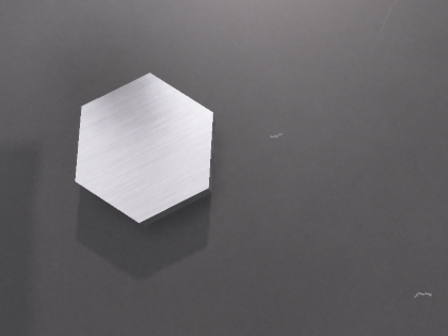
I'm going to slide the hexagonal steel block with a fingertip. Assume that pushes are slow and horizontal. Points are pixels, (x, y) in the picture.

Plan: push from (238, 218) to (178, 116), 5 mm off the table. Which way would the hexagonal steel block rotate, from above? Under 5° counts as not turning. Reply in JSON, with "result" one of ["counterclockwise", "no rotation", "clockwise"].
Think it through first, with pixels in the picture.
In the picture, it goes mostly up.
The center of mass is at (148, 150).
The push's line passes right of the center of mass.
Pushing up, right of the center of mass, turns it counterclockwise.
Answer: {"result": "counterclockwise"}
